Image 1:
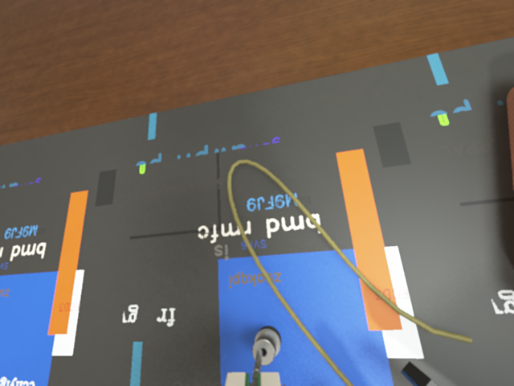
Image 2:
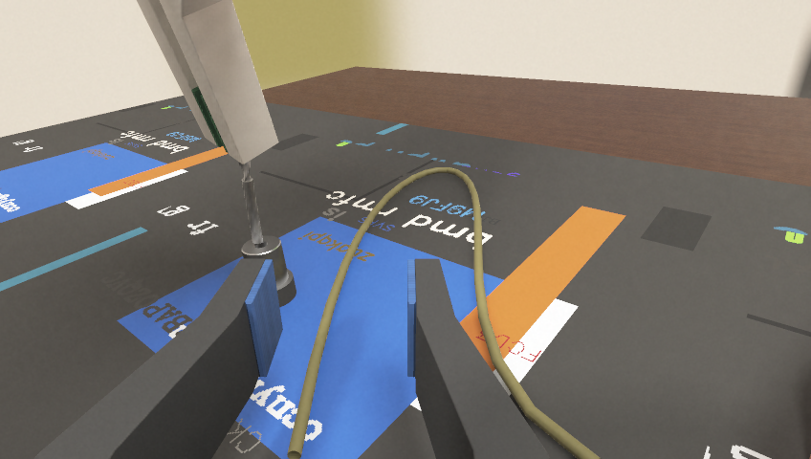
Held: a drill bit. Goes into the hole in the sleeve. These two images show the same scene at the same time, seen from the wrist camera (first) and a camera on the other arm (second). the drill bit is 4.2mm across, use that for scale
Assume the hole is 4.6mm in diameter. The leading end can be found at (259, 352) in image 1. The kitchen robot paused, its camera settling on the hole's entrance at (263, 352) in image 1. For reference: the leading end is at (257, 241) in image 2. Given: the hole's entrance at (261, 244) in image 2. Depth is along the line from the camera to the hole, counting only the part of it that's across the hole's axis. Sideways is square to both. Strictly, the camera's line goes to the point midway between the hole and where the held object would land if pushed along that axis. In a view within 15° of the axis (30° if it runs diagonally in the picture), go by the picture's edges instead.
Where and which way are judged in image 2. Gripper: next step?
Tilt the drill bit's back end 3° to the left and 7° away from the viewer, pivoting on its leading end. Shift the drill bit 1.0 mm to the right and 2.3 mm toward the viewer. Then guide it straight in.
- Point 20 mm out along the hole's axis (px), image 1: (257, 365)
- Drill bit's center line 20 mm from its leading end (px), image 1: (257, 366)
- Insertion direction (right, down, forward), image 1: [0.21, 0.26, 0.94]
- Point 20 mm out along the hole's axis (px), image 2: (250, 199)
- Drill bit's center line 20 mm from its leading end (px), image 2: (250, 199)
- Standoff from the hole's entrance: 0.4 mm
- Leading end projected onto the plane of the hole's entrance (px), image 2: (258, 242)
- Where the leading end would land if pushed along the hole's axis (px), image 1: (259, 352)
